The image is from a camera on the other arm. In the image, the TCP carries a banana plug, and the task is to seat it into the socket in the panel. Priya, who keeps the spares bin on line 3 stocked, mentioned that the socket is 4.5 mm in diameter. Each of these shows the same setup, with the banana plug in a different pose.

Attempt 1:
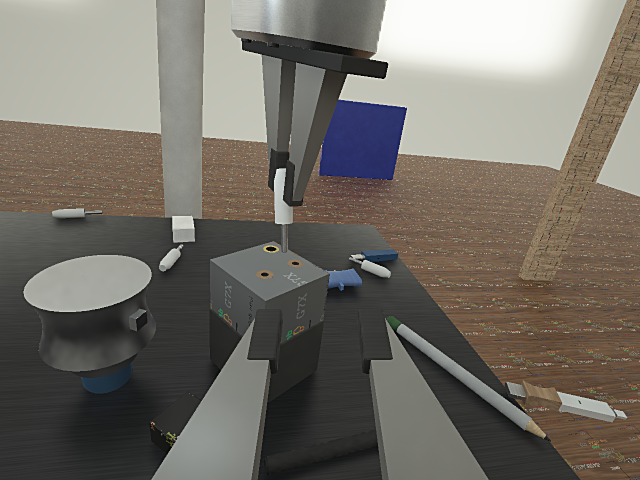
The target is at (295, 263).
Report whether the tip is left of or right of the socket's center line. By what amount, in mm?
left, 7.1 mm

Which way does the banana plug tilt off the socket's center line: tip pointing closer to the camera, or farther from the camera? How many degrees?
closer, 10 degrees
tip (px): (284, 251)

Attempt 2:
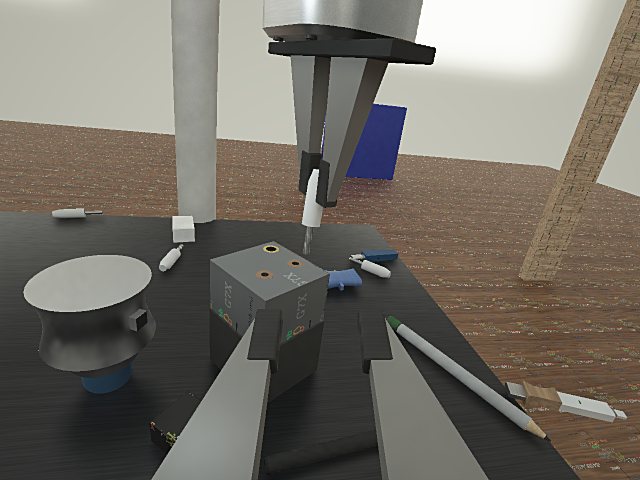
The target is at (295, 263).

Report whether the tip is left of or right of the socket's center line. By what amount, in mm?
right, 5.6 mm

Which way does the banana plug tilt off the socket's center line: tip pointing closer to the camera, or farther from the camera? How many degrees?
closer, 9 degrees
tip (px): (305, 254)

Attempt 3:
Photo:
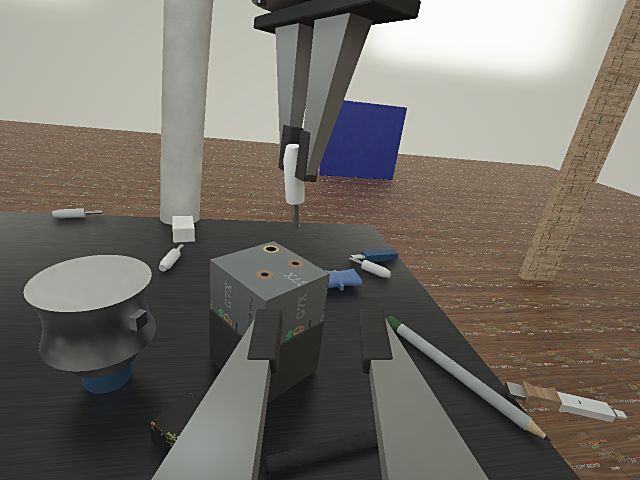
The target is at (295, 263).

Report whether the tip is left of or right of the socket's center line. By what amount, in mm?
left, 1.5 mm

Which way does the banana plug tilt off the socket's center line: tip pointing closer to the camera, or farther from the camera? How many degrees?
farther, 10 degrees
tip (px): (296, 227)

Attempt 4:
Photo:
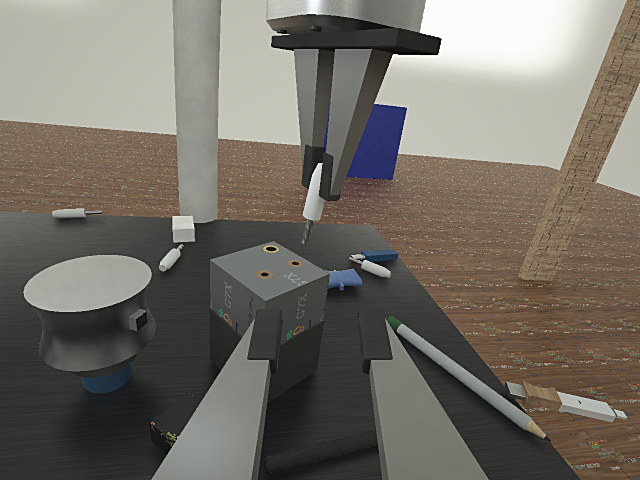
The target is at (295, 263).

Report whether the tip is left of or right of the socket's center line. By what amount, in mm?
right, 4.3 mm

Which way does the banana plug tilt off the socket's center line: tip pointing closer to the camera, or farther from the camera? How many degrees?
farther, 1 degree
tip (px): (304, 243)
